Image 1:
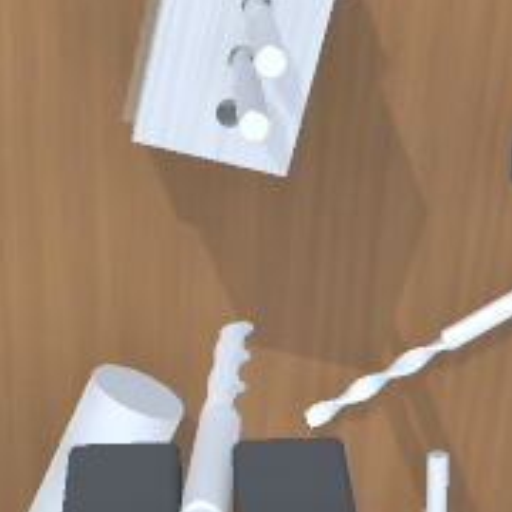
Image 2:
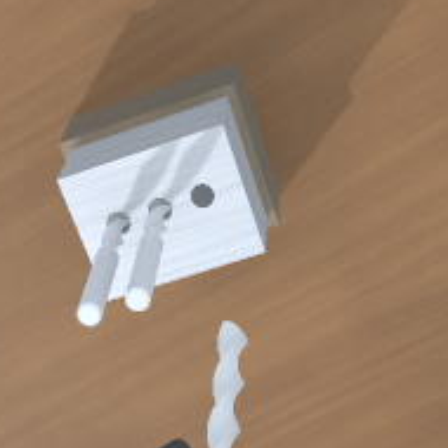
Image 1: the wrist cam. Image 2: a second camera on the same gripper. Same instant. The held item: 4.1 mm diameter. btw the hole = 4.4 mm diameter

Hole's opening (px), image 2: (202, 195)
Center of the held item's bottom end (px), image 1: (237, 329)
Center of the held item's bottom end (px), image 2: (234, 331)
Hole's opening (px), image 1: (230, 113)
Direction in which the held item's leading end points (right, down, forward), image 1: [0.08, -0.41, 0.91]
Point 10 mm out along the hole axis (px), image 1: (231, 129)
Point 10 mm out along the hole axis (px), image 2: (198, 215)
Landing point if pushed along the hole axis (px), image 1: (223, 172)
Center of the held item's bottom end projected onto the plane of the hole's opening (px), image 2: (248, 173)
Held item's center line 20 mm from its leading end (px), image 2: (225, 416)

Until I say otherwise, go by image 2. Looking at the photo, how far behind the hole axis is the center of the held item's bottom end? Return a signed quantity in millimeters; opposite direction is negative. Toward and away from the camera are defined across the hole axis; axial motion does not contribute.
-5

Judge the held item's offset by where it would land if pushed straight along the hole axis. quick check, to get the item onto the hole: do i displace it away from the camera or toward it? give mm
away from the camera, 5 mm
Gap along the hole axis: 66 mm

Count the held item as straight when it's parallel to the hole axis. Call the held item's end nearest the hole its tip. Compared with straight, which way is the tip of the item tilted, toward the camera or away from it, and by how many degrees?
Toward the camera, 6.6°

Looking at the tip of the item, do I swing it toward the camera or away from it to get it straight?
Away

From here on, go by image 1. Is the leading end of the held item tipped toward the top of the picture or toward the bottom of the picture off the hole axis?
Down

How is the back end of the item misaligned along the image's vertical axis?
Tilted up
